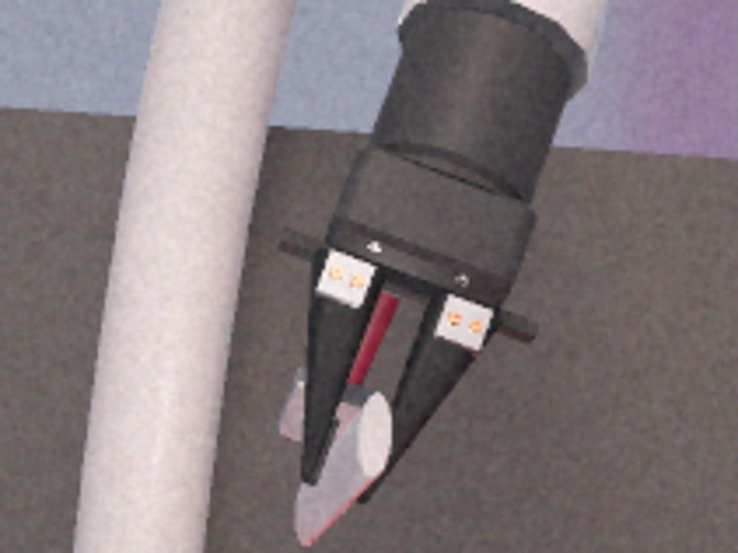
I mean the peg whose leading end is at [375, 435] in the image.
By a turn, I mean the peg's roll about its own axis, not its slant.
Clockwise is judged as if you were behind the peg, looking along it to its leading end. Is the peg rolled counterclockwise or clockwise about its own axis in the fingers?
clockwise
